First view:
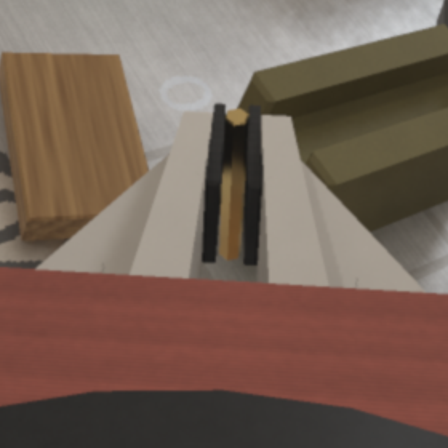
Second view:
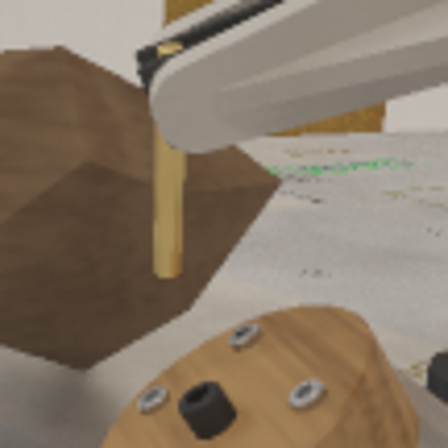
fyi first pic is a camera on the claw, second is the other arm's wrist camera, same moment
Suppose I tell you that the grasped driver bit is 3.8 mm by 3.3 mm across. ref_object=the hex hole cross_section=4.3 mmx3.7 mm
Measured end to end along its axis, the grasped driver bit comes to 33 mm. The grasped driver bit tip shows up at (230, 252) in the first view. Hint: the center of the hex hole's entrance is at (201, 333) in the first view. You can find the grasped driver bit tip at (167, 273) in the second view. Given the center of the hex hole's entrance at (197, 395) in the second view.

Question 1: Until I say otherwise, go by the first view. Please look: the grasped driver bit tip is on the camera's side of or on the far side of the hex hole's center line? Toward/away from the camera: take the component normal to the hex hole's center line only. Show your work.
The first view: tip at (230, 252), hex hole at (201, 333)
The second view: tip at (167, 273), hex hole at (197, 395)
Let g be the gap along the axis, d the offset away from the first view's camera, and s the offset to the right in the first view
s ≈ 2.2 mm
In the first view it looks 14.1 mm out along the axis: 0.9 g + 0.43 d = 14.1
In the second view it looks 6.1 mm across the axis (right is positive): -0.96 d + 0.29 s = 6.1
Solving: g = 18.4 mm, d = -5.7 mm
Answer: Camera's side
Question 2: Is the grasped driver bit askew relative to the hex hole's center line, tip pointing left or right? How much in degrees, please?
Right, 6°
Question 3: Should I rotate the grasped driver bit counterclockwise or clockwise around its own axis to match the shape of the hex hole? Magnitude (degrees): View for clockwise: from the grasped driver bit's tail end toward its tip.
Hard to tell from this view: probably between 31° clockwise and 3° counterclockwise. A closer look or another angle would help.
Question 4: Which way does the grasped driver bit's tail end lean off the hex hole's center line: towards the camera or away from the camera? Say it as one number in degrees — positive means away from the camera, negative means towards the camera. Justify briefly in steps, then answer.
If it were straight, the grasped driver bit would be seen about 70° from end-on
It's seen about 38° from end-on
Its tail end leans 70 - 38 = 32° towards the camera, so its tip points away from the camera
Answer: -32
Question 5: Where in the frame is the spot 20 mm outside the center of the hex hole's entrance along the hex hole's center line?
(221, 230)
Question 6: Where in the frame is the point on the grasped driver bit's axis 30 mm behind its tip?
(236, 128)
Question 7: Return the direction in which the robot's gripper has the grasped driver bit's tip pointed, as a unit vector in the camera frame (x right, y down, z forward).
[-0.01, 0.74, 0.67]
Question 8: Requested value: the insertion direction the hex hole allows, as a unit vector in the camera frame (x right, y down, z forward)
[-0.18, 0.96, 0.19]
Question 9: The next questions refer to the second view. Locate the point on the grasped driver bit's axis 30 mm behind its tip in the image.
(171, 67)
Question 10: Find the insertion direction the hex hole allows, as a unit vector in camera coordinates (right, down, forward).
[0.47, 0.76, 0.45]
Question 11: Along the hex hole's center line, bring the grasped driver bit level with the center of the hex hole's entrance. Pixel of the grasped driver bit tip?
(231, 371)
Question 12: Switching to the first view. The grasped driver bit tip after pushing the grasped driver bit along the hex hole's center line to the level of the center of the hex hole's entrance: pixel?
(210, 349)
